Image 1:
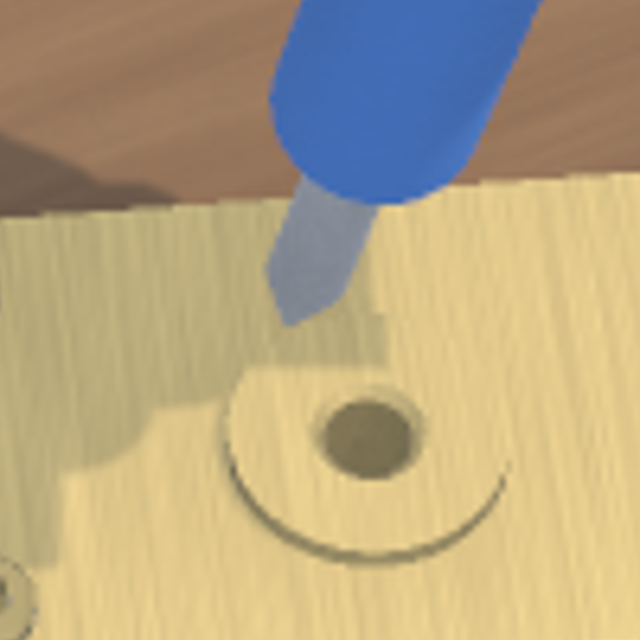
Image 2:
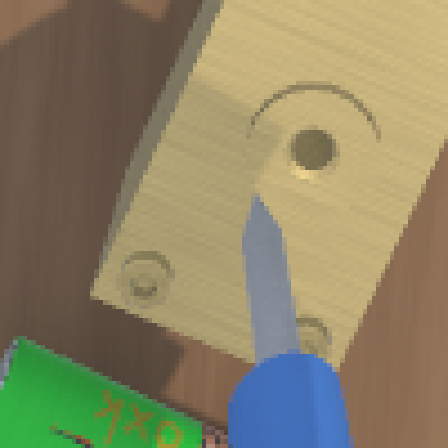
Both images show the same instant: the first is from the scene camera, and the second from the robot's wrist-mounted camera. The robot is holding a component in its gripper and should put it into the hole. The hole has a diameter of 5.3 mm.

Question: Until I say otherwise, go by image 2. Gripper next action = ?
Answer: Tilt the component's back end 12° left, pivoting on its leading end. Shift the component 6 mm right and 3 mm towards the camera. Then slide it straight in.
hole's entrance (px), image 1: (369, 431)
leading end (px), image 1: (288, 320)
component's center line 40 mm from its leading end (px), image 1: (402, 41)
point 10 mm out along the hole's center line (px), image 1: (380, 340)
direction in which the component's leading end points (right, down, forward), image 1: [-0.10, 0.35, 0.93]
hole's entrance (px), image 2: (312, 154)
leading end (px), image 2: (256, 197)
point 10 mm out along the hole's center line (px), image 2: (305, 210)
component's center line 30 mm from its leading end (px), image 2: (284, 397)
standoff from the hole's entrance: 5 mm
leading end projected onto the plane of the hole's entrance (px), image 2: (260, 170)
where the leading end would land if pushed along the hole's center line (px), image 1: (283, 365)
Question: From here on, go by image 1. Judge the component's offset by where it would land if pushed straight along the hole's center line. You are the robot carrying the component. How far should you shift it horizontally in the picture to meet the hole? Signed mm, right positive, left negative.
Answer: +5 mm
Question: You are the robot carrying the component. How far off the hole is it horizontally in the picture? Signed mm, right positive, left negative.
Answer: -5 mm
